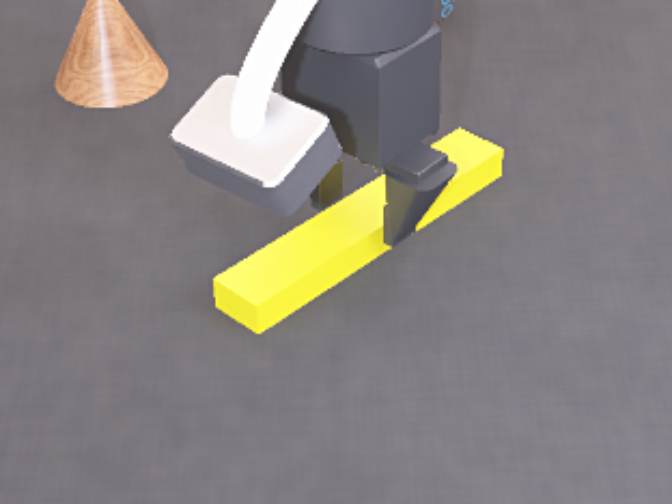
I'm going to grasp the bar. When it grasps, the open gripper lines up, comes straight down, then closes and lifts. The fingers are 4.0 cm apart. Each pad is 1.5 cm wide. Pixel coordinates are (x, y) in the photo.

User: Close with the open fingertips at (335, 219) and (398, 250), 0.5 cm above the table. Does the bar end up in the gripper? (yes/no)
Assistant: yes
